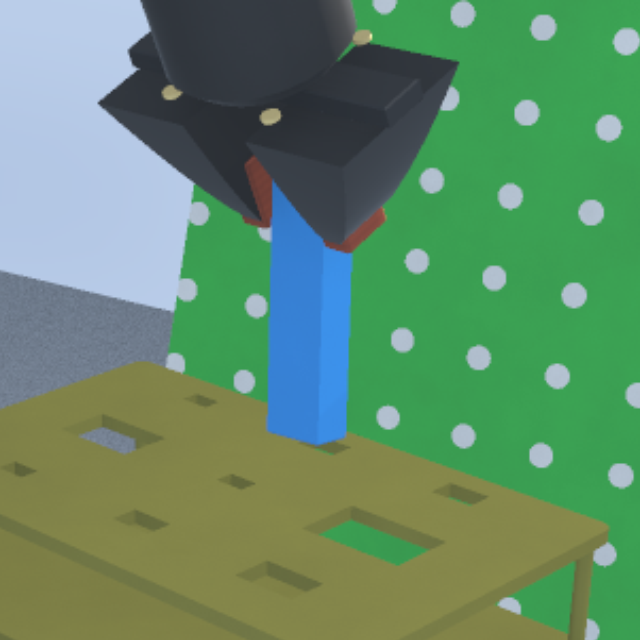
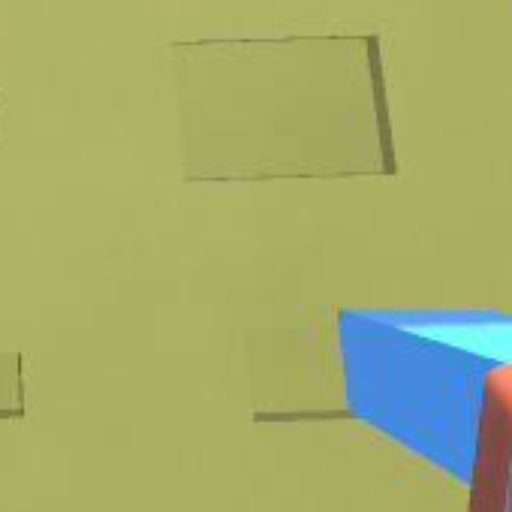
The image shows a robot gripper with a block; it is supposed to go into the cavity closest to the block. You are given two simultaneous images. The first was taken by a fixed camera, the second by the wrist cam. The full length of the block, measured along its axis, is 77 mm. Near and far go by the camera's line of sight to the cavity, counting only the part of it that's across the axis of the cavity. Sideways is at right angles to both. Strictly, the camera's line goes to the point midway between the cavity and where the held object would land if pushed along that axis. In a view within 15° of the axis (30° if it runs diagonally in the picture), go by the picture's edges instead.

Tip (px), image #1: (306, 435)
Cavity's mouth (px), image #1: (279, 579)
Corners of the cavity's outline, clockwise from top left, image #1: (234, 575), (267, 560), (323, 583), (291, 599)
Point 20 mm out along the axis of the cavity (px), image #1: (281, 513)
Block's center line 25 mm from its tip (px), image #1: (308, 345)
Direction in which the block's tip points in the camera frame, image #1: [0.00, 0.95, 0.31]
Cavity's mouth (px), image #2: (314, 373)
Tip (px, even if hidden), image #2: (419, 359)
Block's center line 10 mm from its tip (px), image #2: (456, 373)
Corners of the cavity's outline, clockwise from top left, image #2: (244, 330), (373, 325), (385, 417), (253, 422)
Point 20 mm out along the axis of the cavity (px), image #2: (371, 410)
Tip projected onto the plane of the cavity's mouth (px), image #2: (297, 300)
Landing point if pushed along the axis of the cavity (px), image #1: (300, 565)
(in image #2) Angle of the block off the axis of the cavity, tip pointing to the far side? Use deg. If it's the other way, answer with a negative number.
+6.6
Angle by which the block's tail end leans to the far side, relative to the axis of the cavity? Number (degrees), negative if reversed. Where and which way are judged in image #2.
-6.6
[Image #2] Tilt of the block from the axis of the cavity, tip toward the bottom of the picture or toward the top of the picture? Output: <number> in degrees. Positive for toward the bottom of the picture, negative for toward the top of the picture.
+1.6
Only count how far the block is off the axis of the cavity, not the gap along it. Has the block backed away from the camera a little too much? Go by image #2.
No
